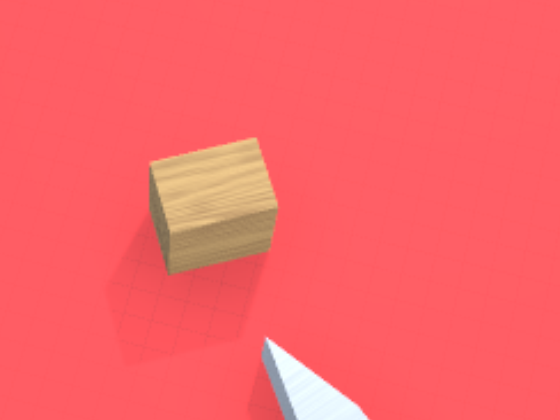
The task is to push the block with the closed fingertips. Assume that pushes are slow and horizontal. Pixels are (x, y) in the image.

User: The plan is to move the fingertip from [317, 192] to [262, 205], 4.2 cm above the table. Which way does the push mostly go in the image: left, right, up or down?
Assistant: left

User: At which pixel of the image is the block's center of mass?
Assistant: [211, 207]

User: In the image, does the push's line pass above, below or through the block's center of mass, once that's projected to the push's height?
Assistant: Below it

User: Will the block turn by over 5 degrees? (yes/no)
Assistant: yes
